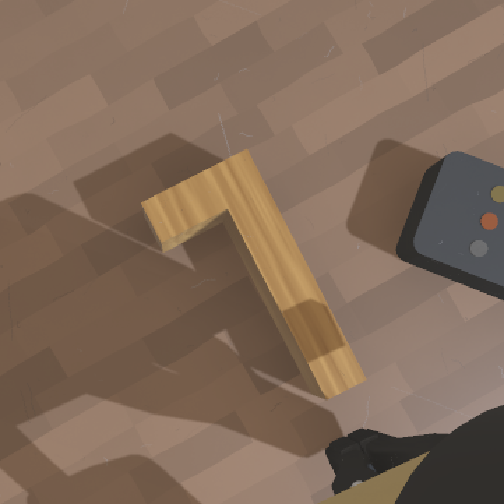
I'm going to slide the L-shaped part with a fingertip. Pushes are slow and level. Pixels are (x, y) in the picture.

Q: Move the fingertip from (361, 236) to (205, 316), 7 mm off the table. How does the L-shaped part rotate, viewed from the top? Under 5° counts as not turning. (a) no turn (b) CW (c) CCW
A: b
